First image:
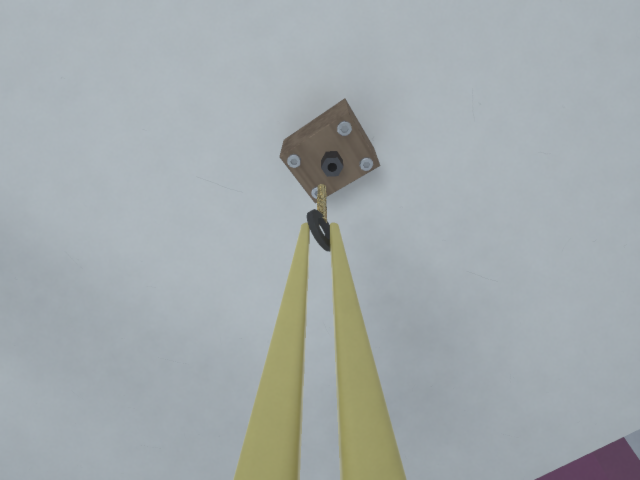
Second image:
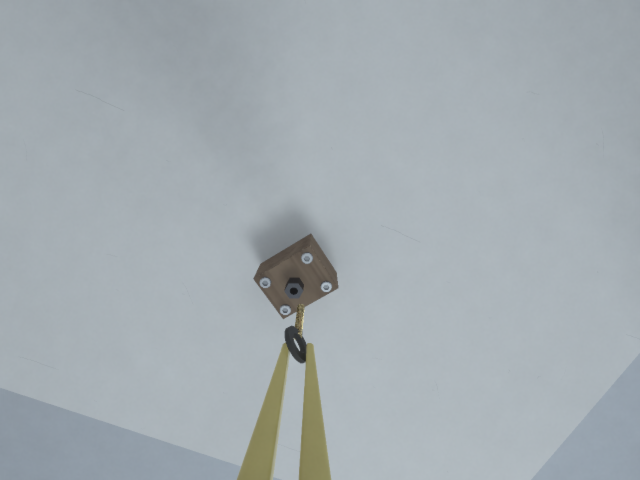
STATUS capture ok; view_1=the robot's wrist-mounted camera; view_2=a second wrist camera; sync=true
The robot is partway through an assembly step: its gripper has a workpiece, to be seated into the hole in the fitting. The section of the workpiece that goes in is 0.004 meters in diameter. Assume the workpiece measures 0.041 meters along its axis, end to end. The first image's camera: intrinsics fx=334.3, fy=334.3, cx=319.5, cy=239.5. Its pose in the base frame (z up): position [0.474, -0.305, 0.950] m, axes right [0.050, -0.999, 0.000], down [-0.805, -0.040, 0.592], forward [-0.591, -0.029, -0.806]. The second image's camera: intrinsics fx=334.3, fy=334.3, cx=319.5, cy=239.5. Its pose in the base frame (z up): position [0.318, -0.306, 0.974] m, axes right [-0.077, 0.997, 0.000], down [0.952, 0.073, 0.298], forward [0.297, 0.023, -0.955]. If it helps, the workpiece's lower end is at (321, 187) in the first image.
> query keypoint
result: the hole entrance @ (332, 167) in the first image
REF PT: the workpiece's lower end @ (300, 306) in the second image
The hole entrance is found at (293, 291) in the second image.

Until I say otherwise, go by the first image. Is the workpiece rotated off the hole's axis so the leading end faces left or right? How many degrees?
0°
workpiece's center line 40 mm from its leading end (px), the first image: (322, 241)
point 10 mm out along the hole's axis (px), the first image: (332, 176)
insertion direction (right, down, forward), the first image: [0.00, -0.59, 0.81]
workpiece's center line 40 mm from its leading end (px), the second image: (295, 354)
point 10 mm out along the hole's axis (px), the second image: (292, 299)
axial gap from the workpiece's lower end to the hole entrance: 20 mm
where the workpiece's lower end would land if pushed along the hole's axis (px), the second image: (302, 290)
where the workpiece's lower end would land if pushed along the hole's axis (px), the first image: (321, 168)
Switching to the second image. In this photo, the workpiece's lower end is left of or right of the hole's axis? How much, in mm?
right, 5 mm
